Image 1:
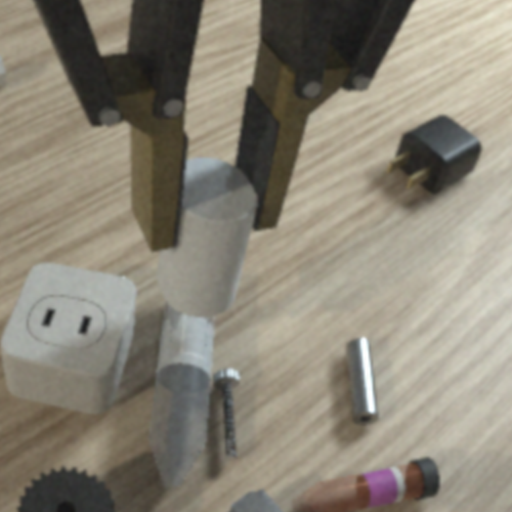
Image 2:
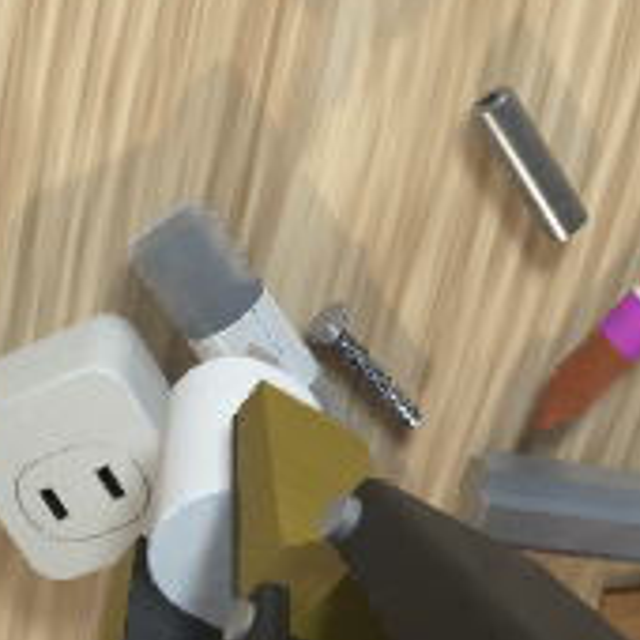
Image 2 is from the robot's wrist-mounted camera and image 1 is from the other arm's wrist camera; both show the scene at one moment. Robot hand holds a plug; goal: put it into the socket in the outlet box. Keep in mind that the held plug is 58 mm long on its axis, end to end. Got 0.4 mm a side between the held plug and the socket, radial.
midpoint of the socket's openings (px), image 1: (66, 321)
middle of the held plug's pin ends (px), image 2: (242, 379)
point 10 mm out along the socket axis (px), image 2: (75, 522)
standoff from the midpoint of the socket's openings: 1.4 mm
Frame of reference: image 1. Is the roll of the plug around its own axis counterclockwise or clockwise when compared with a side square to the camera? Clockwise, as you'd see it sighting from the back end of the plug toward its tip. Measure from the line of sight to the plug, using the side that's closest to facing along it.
counterclockwise
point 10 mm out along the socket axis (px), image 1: (65, 302)
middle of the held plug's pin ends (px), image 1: (189, 319)
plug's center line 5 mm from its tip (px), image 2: (243, 391)
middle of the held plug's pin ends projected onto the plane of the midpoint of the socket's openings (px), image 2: (242, 375)
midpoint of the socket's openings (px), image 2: (82, 493)
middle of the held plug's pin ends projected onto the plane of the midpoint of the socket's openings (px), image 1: (189, 321)
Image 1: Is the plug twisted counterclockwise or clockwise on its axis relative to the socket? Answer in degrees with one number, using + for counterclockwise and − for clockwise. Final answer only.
+30
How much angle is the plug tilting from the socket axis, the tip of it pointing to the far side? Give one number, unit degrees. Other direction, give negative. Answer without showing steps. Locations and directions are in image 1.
-1
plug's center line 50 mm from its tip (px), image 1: (209, 208)
